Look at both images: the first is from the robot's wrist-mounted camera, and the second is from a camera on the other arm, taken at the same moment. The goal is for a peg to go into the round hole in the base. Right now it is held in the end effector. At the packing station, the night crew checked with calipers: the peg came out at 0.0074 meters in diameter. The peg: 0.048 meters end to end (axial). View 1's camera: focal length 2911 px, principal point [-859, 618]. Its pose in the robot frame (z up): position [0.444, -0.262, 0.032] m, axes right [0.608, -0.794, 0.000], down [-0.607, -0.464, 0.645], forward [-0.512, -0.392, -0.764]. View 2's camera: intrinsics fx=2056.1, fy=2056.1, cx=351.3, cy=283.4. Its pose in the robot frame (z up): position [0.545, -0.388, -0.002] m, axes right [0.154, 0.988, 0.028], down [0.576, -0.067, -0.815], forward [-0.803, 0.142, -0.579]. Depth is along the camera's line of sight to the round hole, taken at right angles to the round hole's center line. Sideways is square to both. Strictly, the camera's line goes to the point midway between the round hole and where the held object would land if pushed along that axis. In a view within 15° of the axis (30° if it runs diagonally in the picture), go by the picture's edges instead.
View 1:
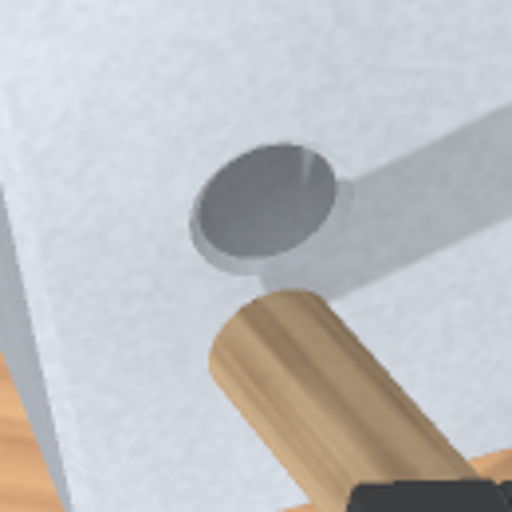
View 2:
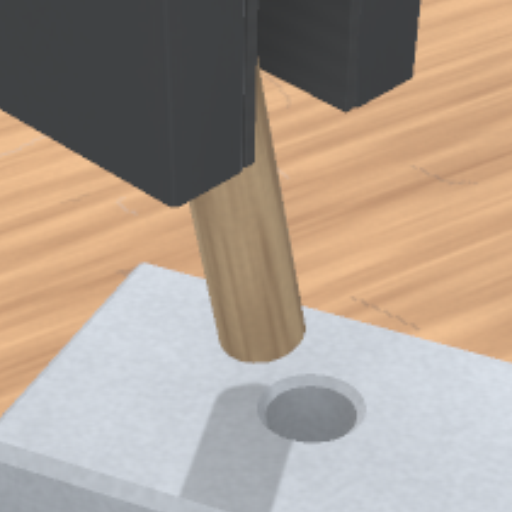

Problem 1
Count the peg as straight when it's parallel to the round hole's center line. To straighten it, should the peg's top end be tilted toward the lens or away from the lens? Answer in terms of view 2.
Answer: Away from the lens, 7 degrees.
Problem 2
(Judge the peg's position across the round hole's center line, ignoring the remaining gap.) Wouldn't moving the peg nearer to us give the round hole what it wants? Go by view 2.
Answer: Yes
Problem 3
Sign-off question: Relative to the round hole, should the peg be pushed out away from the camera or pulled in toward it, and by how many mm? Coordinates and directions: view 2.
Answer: In toward the camera, 4 mm
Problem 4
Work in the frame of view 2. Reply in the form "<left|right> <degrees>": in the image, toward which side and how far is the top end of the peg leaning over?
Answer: left 8
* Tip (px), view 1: [262, 332]
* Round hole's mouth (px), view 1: [271, 209]
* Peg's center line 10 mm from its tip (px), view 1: [348, 435]
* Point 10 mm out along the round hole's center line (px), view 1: [325, 307]
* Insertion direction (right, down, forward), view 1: [0.00, -0.64, 0.76]
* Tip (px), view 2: [263, 340]
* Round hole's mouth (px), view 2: [311, 407]
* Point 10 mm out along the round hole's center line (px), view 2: [313, 311]
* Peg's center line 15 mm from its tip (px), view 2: [237, 206]
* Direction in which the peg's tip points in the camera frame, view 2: [0.11, 0.73, 0.68]
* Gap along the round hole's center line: 4 mm
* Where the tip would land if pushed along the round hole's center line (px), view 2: [263, 375]
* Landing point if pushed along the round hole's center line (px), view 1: [243, 296]
